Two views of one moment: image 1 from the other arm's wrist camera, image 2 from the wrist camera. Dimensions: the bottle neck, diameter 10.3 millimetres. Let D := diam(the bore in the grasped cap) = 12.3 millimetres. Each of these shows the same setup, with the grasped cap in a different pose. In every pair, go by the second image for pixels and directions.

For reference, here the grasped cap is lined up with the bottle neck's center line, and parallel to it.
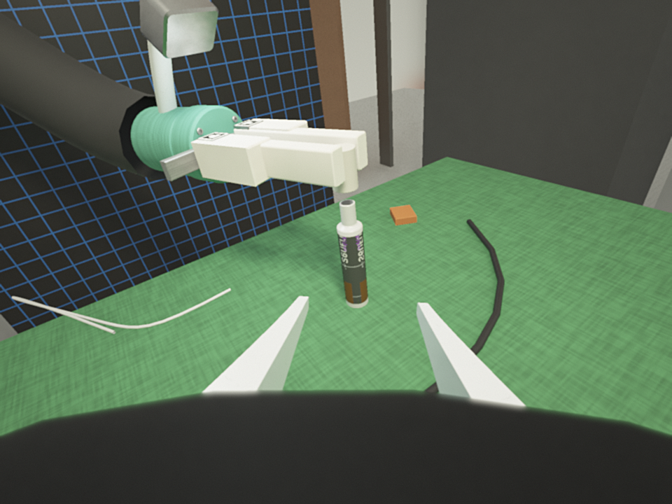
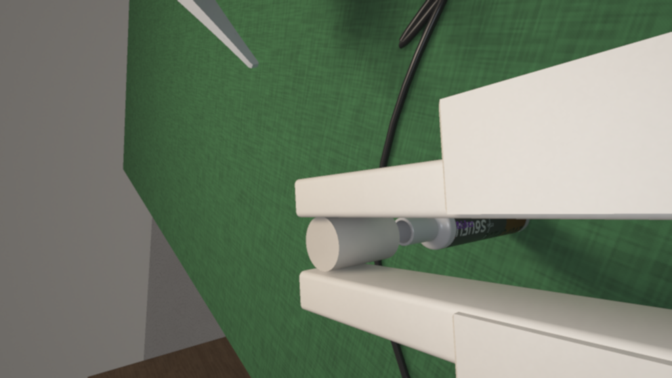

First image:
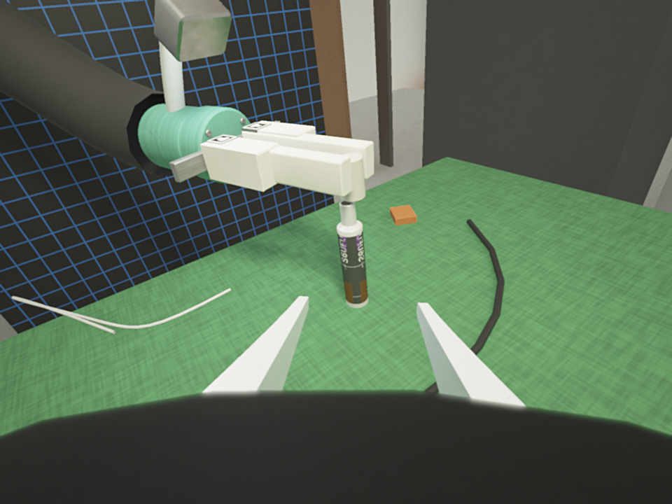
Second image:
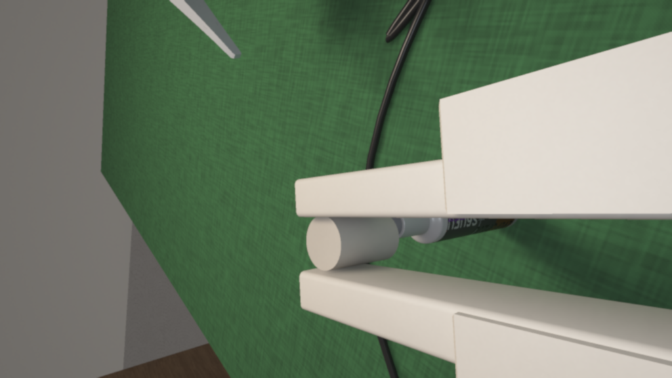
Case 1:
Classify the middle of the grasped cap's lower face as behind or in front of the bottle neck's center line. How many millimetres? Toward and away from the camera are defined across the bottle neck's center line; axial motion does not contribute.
Behind, 3.2 mm

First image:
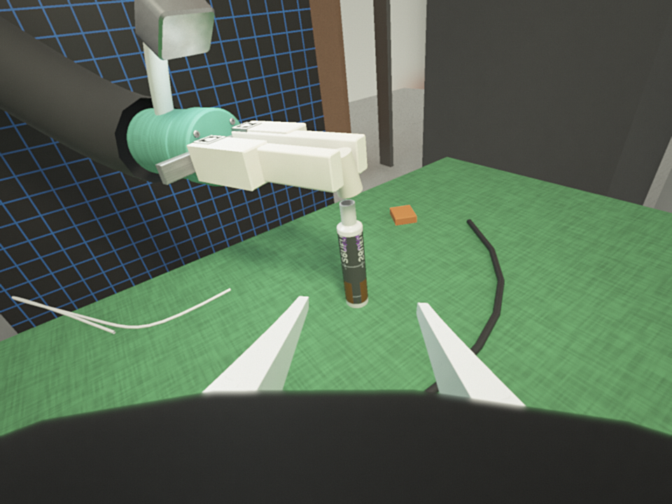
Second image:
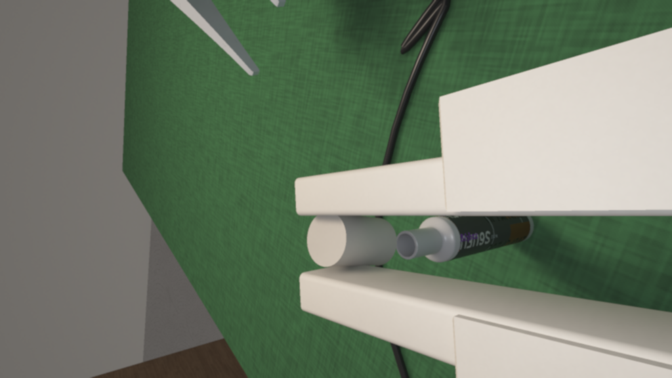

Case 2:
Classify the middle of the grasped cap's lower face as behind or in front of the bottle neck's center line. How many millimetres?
Behind, 4.3 mm

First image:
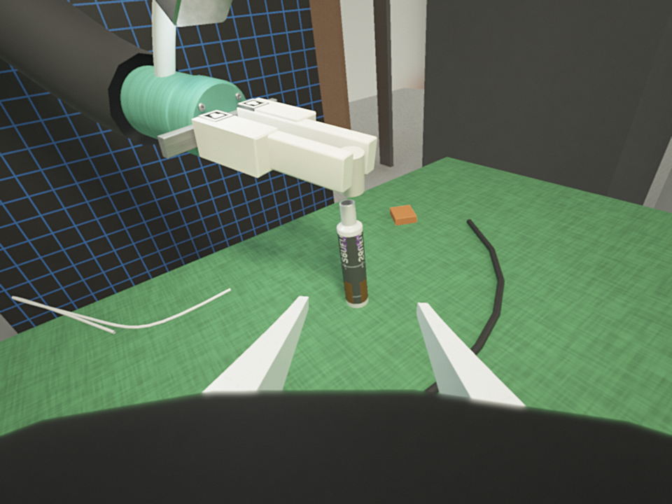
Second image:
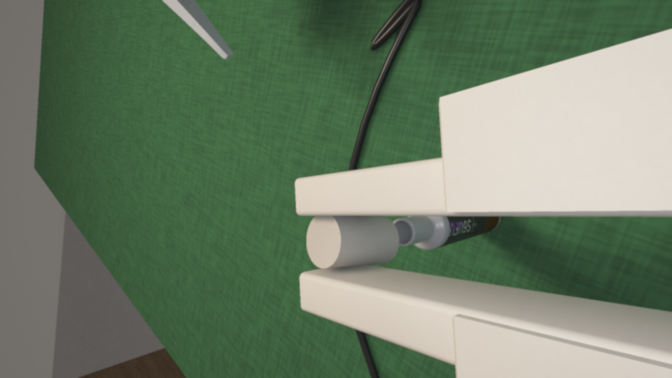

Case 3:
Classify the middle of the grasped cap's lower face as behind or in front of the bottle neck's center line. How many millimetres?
Behind, 3.6 mm

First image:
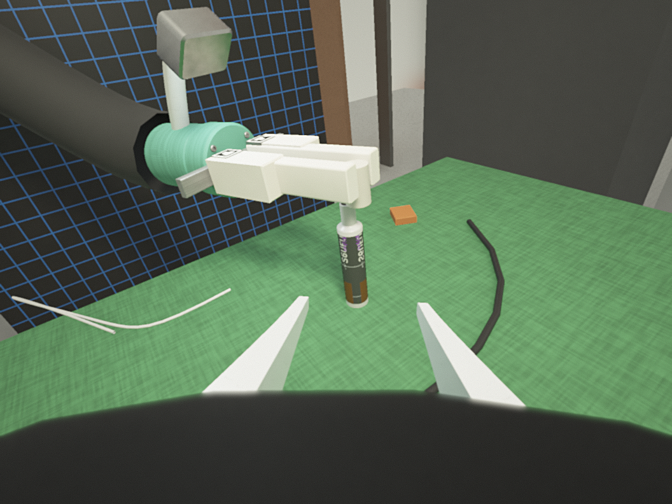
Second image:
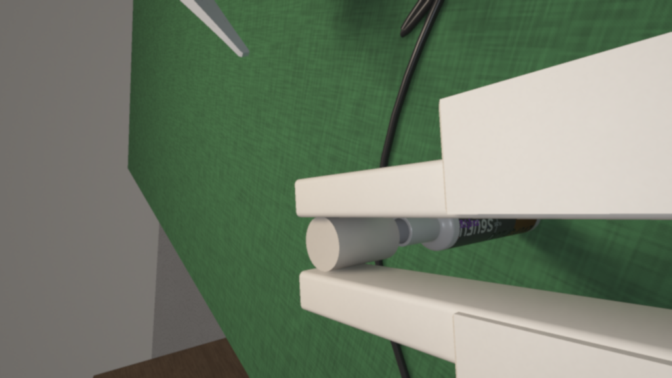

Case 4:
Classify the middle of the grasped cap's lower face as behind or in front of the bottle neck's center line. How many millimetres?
Behind, 8.1 mm

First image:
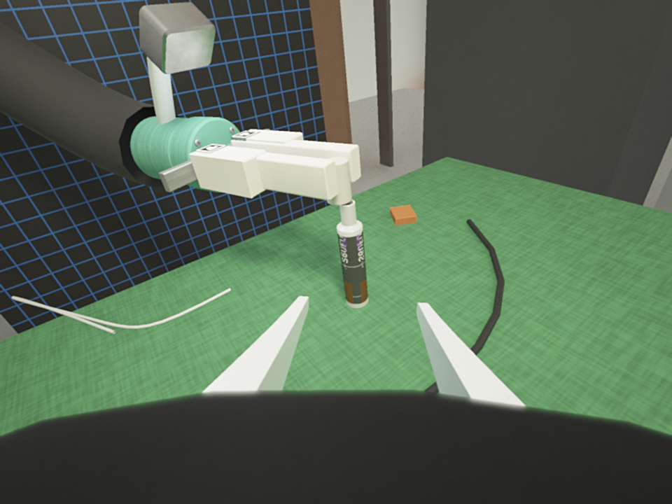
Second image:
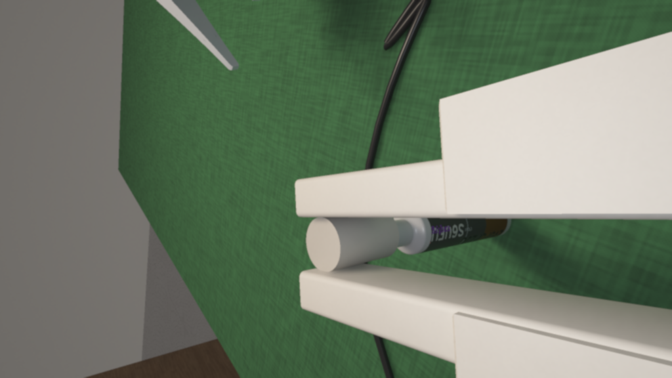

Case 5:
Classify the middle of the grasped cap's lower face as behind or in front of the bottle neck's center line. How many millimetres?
In front, 4.9 mm
